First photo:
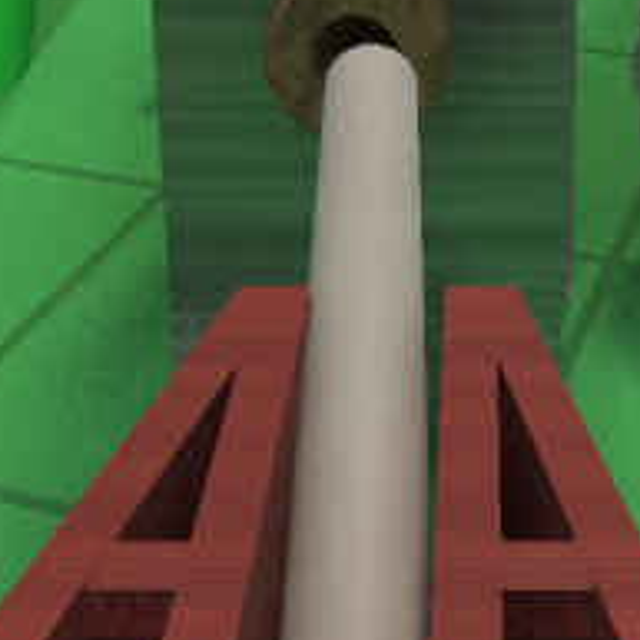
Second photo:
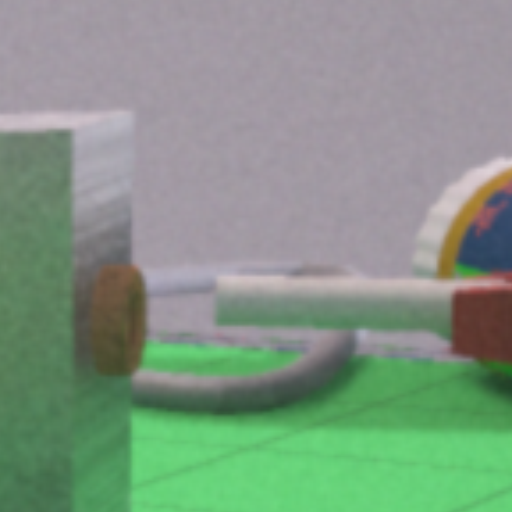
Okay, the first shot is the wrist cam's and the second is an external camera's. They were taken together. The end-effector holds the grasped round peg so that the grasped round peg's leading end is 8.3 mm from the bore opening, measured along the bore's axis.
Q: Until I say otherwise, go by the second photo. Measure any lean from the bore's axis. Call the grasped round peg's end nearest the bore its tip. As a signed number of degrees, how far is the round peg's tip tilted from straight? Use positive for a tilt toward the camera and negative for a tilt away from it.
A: +4°
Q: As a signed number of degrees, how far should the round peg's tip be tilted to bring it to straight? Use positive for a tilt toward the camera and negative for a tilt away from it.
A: -4°
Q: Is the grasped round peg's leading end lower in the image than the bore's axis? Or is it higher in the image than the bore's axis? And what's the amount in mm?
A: Higher, 2.4 mm
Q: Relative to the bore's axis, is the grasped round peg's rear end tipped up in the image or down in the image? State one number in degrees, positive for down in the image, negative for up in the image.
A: 1
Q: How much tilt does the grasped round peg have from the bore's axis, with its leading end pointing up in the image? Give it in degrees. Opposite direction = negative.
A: 1
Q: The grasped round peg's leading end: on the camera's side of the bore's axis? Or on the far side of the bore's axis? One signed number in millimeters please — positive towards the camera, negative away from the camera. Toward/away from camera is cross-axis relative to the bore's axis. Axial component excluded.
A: -1.5
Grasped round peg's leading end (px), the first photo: [371, 86]
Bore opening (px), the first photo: [354, 60]
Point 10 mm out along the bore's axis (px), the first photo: [338, 132]
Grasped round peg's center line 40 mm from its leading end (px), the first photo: [358, 581]
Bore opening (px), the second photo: [136, 321]
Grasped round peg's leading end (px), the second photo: [217, 300]
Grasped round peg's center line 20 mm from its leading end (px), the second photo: [413, 305]
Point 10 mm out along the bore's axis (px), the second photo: [230, 322]
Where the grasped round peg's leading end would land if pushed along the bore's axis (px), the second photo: [140, 299]
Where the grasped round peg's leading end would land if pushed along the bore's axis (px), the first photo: [381, 29]
